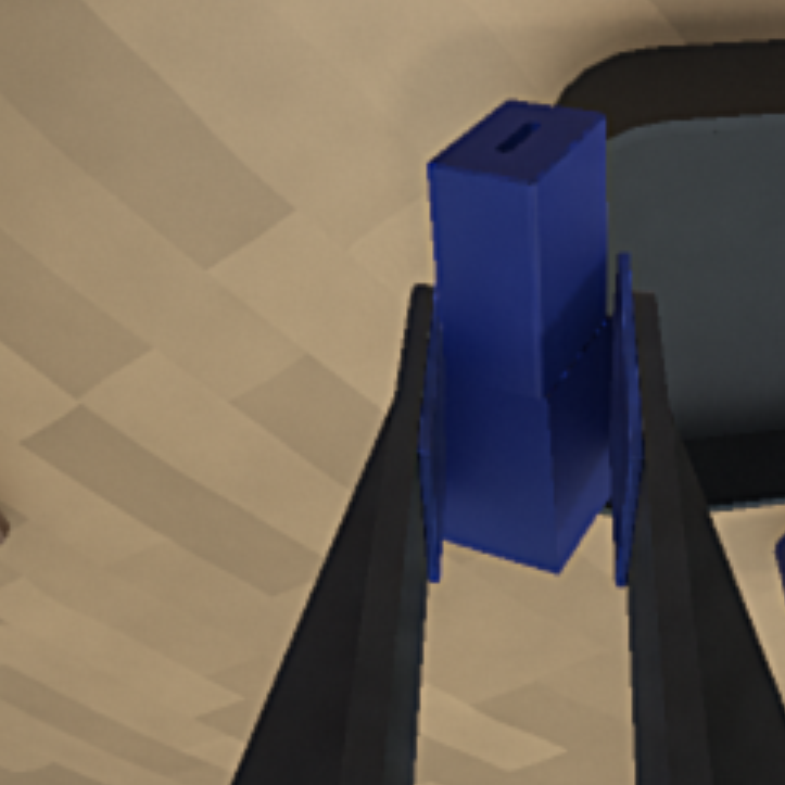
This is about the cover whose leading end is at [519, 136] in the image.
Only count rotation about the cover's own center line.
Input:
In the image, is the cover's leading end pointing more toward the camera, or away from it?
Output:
toward
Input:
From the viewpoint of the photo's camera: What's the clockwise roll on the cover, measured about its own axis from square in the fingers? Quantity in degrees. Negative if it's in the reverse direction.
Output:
25
